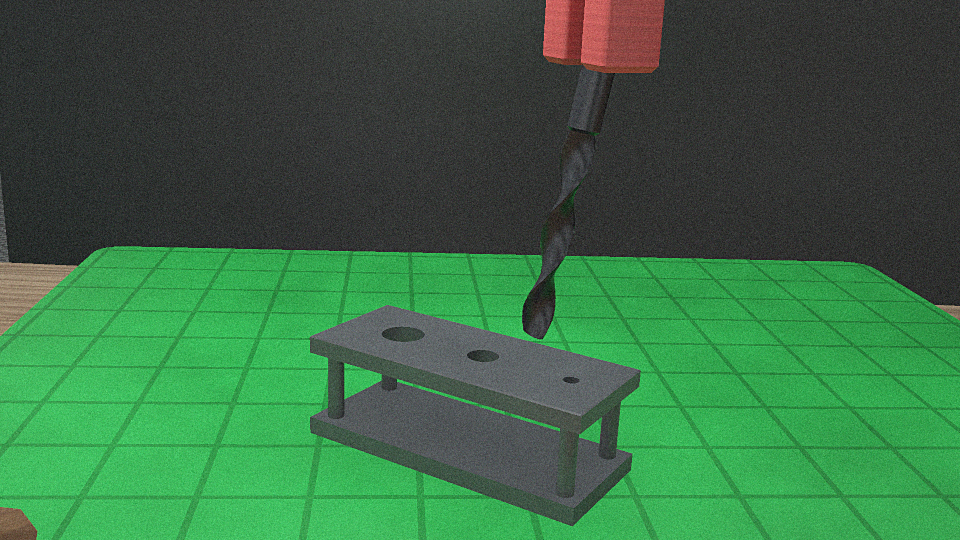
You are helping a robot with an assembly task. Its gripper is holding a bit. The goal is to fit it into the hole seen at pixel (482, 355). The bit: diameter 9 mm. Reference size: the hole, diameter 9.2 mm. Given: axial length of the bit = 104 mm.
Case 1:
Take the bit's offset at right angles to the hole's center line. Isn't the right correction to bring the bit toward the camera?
No

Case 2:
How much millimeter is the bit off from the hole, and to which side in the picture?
13.7 mm to the right

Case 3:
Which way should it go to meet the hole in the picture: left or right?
Left

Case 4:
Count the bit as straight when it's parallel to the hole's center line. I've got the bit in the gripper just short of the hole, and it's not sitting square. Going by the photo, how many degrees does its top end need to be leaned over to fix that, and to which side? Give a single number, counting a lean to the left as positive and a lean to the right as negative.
10°

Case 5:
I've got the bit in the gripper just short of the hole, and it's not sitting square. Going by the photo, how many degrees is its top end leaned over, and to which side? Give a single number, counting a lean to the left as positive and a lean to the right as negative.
-10°

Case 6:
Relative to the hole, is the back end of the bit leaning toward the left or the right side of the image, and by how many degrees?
Toward the right side, 10 degrees

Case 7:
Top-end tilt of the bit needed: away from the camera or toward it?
The top end needs tilting 4° toward the camera.

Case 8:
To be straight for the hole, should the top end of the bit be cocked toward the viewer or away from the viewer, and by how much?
Toward the viewer, 4°

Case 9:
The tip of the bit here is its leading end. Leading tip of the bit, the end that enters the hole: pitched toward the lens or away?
Toward the lens
